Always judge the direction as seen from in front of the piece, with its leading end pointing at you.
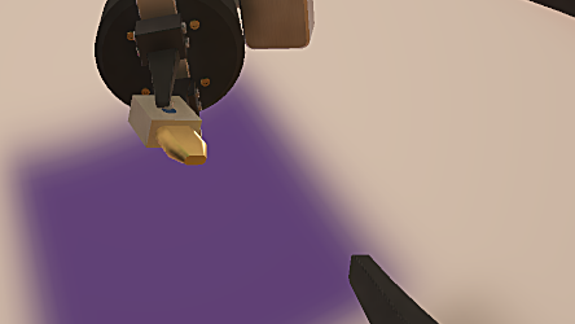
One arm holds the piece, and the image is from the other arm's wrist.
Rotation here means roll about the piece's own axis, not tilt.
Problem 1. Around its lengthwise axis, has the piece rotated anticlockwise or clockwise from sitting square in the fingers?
clockwise
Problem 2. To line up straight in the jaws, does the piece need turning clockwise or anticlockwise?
anticlockwise
